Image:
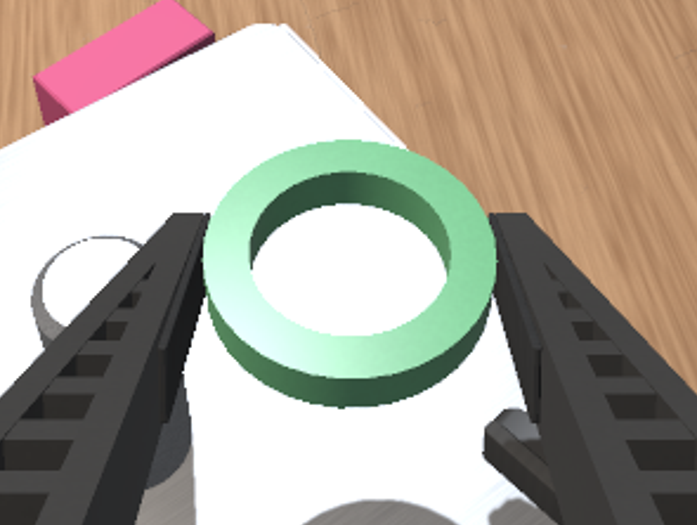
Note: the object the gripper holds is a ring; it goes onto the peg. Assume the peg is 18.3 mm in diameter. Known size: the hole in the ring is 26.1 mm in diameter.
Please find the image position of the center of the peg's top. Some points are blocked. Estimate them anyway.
[97, 283]
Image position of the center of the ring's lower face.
[349, 281]
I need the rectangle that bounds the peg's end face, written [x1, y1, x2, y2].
[42, 238, 152, 331]
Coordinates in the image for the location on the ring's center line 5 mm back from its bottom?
[349, 258]
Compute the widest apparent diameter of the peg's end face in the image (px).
112
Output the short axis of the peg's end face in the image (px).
90
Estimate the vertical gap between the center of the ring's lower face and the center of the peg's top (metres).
0.002
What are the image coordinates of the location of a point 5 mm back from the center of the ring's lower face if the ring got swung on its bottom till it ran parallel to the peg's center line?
[349, 259]
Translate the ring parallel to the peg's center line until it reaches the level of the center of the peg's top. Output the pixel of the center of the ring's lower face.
[349, 288]
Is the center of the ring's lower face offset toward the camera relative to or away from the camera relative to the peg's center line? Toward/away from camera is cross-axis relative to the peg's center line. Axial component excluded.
Toward
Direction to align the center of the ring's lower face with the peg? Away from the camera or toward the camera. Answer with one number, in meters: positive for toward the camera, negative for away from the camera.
-0.006
